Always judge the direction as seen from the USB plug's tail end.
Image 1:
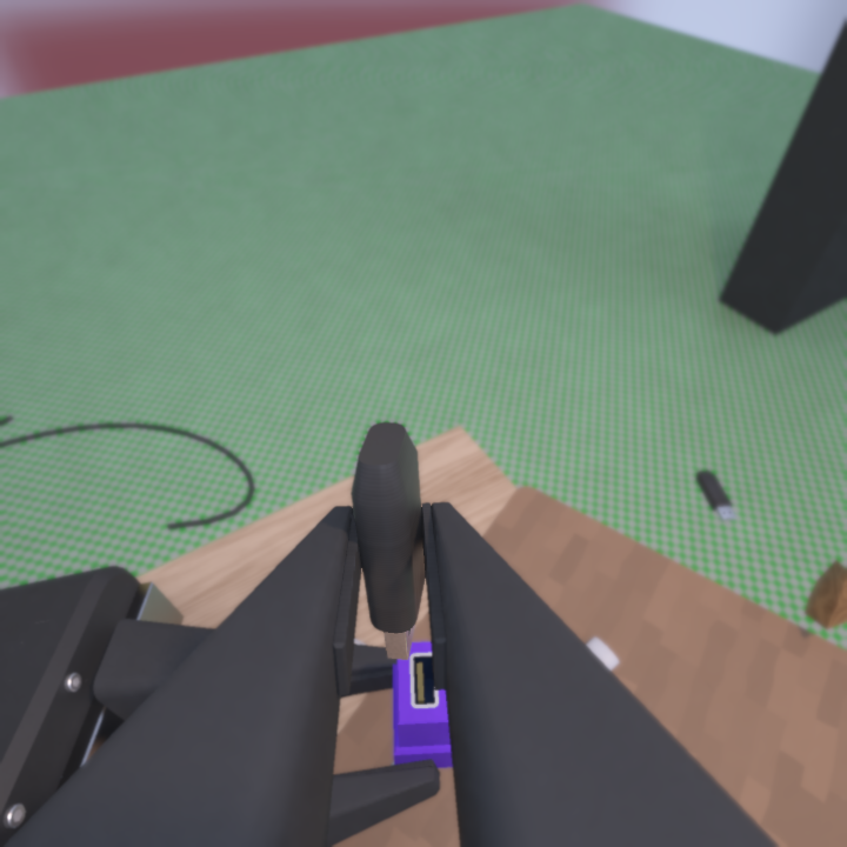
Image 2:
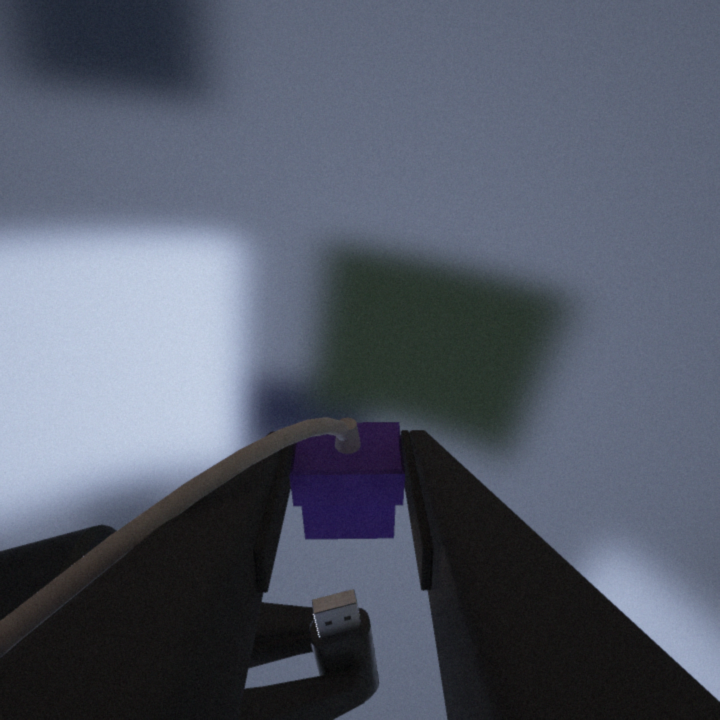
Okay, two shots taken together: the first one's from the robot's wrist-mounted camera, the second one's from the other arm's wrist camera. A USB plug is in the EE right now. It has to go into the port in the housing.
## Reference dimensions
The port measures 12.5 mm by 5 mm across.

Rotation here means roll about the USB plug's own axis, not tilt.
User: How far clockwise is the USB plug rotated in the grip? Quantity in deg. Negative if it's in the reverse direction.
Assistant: 12
